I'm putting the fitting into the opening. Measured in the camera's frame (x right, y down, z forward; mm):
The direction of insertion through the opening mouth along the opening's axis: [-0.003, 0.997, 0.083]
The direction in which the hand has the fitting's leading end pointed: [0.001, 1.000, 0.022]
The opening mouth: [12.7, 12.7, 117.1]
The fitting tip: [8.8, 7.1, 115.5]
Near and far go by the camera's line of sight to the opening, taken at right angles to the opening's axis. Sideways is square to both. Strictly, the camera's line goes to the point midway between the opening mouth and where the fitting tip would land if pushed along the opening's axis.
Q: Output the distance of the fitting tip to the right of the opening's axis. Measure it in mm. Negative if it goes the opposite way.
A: -3.8
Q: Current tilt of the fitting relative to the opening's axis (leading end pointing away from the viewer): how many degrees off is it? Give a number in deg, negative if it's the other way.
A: -3
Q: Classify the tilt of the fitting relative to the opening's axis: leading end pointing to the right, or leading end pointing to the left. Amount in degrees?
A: 1° right
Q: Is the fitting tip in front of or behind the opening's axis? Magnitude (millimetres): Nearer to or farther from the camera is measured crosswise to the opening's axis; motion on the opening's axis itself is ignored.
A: 1.5 mm in front
